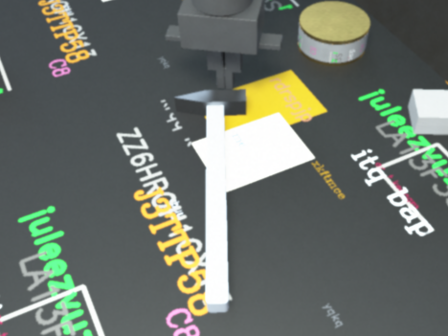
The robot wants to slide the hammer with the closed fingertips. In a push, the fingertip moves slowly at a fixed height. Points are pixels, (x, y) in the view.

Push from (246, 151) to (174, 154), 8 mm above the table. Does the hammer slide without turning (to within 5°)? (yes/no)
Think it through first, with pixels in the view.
In the view, it goes mostly left.
The center of mass is at (217, 117).
The push's line passes below the center of mass.
Pushing left, below the center of mass, turns it clockwise.
Answer: no
